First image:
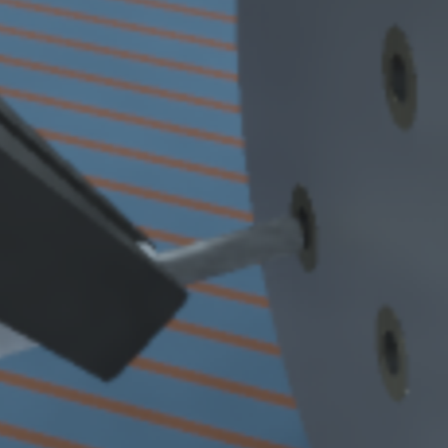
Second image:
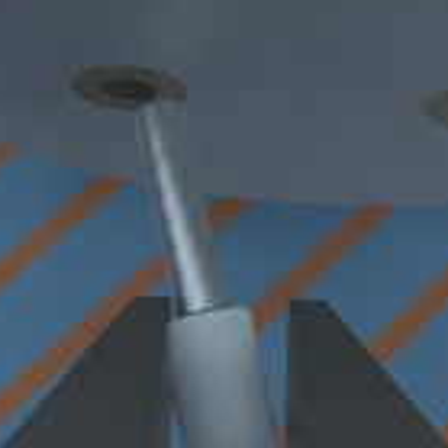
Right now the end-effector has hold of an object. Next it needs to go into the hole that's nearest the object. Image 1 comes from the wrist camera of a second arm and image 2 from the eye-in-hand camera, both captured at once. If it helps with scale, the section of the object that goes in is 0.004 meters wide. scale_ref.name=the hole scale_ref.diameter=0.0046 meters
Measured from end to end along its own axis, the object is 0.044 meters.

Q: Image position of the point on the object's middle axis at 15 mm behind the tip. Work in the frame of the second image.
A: (196, 283)
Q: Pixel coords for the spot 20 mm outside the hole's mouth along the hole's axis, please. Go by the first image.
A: (122, 251)
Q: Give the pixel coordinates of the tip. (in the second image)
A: (155, 103)
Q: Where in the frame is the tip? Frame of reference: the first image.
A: (297, 232)
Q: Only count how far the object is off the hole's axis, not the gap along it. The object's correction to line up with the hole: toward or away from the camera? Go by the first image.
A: Away
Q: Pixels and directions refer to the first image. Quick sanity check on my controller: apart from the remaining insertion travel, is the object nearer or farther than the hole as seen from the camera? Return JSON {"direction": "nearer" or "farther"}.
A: {"direction": "nearer"}
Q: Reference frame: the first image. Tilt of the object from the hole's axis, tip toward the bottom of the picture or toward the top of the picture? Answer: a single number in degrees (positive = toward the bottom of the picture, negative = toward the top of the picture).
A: -8
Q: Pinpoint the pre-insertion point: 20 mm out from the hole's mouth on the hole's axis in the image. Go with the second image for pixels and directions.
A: (107, 332)
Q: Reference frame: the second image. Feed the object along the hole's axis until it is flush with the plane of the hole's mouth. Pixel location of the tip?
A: (157, 86)
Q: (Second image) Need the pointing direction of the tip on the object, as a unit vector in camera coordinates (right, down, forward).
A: [-0.20, -0.90, 0.39]
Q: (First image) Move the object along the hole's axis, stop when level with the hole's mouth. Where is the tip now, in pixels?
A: (311, 230)
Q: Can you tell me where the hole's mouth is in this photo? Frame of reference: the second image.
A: (128, 88)
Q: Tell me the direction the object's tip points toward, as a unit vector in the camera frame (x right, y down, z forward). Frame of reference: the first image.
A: [0.83, -0.29, 0.48]
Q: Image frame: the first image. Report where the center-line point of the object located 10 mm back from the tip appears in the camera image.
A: (216, 256)
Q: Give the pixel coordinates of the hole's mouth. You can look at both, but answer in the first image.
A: (304, 228)
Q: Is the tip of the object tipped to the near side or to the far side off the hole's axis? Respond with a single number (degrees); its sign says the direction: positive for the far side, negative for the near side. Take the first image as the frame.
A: 14
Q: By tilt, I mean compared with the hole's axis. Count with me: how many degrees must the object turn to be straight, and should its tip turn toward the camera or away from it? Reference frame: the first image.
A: 14 degrees, toward the camera.
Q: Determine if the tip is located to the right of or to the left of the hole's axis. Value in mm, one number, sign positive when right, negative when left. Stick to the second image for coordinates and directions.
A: 2.3
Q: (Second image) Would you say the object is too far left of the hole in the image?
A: No
